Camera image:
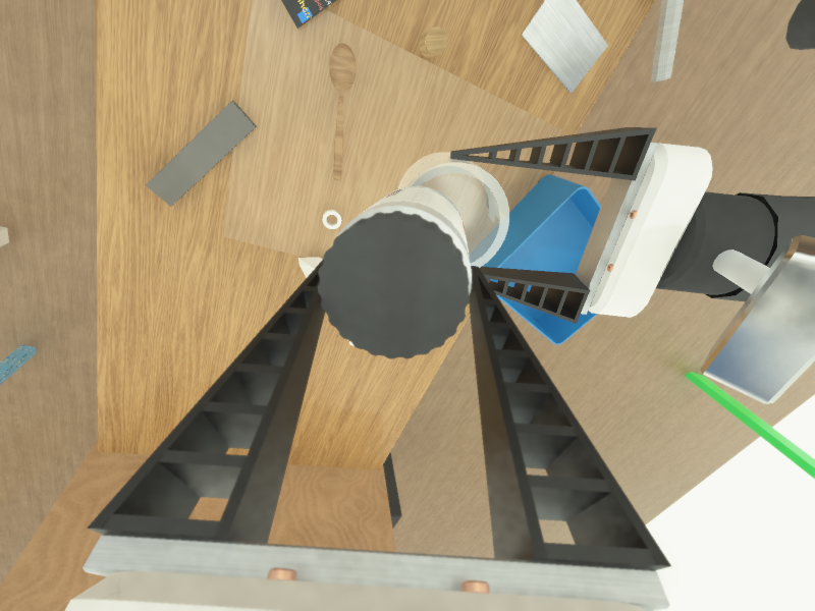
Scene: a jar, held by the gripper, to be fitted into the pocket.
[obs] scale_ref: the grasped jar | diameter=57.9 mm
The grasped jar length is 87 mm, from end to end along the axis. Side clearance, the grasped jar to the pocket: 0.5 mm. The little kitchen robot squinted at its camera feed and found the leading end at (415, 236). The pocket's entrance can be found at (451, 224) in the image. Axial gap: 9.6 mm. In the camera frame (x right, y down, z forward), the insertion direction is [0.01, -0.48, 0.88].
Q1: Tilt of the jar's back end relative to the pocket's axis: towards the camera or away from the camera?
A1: Towards
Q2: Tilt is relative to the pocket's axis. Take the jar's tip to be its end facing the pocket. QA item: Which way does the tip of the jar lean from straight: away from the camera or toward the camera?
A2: The tip leans 6° away from the camera.
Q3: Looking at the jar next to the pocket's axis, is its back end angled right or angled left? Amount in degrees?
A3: 6° left
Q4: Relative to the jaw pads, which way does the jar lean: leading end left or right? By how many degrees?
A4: 6° right
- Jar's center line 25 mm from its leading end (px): (410, 248)
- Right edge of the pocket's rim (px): (499, 211)
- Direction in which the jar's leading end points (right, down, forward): [0.13, -0.41, 0.90]
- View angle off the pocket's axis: 17°
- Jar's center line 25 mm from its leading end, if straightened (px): (416, 251)
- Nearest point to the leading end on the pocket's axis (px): (453, 228)
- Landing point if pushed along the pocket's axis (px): (415, 232)
